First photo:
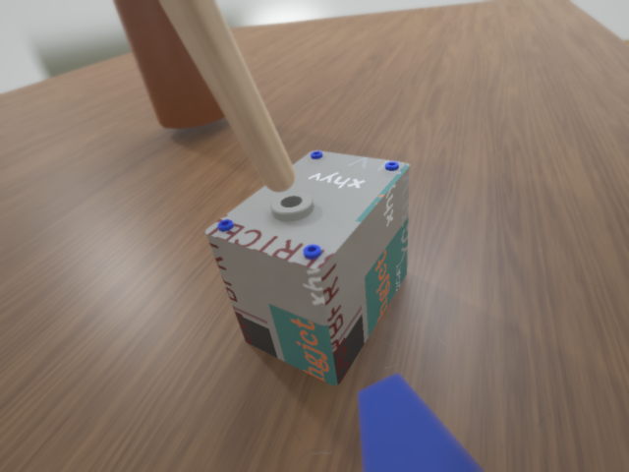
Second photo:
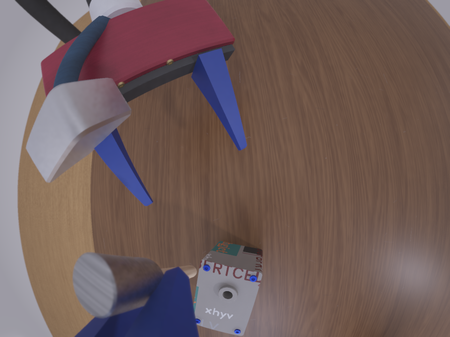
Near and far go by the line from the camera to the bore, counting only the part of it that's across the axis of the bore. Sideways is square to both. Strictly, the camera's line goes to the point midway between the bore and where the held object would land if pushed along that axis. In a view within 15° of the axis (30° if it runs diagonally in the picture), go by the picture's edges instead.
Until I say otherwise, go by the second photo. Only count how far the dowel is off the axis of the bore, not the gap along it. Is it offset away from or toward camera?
Toward

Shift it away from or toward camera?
Away

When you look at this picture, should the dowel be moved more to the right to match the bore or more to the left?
right

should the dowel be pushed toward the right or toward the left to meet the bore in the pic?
toward the right

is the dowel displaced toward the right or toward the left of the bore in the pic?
toward the left

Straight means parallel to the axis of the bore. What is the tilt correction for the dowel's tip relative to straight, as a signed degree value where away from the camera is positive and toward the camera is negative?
-18°

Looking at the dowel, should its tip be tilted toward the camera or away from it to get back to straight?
toward
